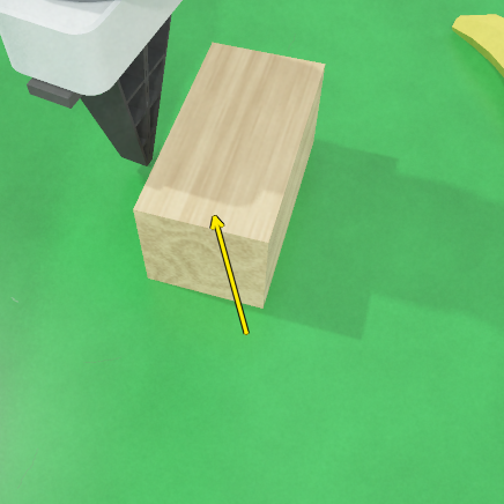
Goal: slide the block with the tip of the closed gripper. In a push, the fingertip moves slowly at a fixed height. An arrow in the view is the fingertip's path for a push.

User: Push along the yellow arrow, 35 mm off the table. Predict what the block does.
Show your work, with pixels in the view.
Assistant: The push goes from [246, 332] to [214, 217].
In the view, it goes mostly up.
The center of mass is at [236, 170]. Projected to the push's height, it's at [236, 160].
The push's line passes left of the center of mass.
Pushing up, left of the center of mass, turns it clockwise.
Answer: It slides, and turns clockwise by about 10° (seen from above).
